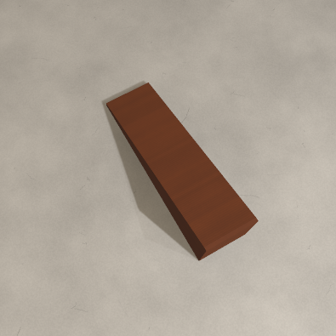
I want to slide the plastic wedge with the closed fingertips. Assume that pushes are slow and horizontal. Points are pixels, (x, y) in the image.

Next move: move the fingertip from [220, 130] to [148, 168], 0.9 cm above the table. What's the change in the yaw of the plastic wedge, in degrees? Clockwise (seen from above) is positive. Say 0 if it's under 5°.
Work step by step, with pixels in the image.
In the image, it goes mostly left.
The center of mass is at [186, 181].
The push's line passes above the center of mass.
Pushing left, above the center of mass, turns it counterclockwise.
Answer: -39
